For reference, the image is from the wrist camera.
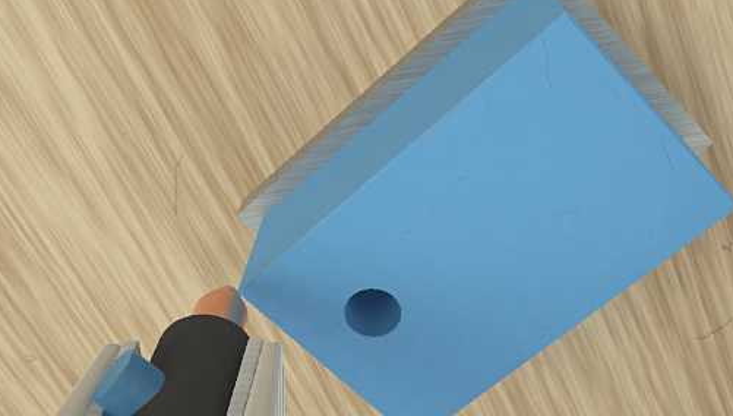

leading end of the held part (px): [227, 294]
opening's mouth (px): [372, 313]
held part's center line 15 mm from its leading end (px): [206, 356]
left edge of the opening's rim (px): [344, 308]
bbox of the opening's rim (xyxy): [344, 289, 400, 337]
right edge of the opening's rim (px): [400, 318]
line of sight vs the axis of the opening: 37°
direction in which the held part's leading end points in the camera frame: [-0.01, -0.33, 0.94]
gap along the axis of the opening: 4 mm
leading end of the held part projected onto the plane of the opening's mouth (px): [232, 280]
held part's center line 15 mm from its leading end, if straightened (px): [205, 355]
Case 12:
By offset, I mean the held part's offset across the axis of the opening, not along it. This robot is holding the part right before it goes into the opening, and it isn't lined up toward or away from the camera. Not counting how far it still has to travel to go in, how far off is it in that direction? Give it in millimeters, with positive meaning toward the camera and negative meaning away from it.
+2 mm
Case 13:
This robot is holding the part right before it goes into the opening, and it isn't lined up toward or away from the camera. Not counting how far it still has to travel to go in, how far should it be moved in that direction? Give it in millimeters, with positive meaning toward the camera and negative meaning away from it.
-2 mm
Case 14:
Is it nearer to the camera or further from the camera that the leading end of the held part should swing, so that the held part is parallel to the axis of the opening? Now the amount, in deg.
0°
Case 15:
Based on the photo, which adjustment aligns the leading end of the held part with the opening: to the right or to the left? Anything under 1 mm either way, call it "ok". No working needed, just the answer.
right
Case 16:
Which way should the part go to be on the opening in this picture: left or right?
right
